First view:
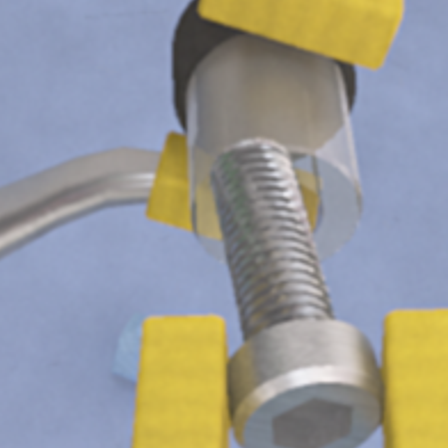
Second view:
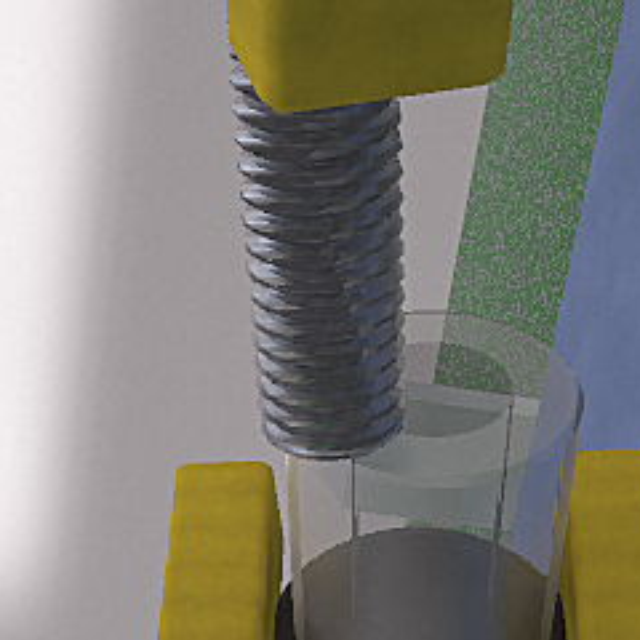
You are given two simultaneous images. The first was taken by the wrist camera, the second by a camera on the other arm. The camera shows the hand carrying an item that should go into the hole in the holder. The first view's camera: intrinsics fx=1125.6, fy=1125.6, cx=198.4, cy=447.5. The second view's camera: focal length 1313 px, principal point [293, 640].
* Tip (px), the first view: [250, 170]
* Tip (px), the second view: [332, 425]
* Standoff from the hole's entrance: 1 mm
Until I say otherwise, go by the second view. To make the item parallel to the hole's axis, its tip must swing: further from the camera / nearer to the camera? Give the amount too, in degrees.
6° further
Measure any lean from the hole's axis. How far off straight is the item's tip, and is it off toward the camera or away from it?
6°, toward the camera
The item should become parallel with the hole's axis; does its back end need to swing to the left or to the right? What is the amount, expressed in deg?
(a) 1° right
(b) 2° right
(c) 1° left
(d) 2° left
b
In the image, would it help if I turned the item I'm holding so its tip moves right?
No
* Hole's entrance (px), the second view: [432, 387]
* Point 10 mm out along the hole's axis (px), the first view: [284, 291]
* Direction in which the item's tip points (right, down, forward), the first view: [-0.13, -0.80, 0.58]
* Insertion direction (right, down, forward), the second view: [0.04, 0.70, 0.71]
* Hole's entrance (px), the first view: [276, 216]
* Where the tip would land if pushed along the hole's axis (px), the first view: [250, 166]
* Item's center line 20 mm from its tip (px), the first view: [288, 329]
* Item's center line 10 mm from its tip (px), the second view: [323, 248]
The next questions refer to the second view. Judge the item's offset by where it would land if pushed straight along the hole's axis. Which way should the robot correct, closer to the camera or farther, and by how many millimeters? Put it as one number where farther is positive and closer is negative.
+4 mm
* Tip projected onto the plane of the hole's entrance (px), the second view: [332, 432]
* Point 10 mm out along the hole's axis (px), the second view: [440, 223]
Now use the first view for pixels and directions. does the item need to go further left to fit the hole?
no
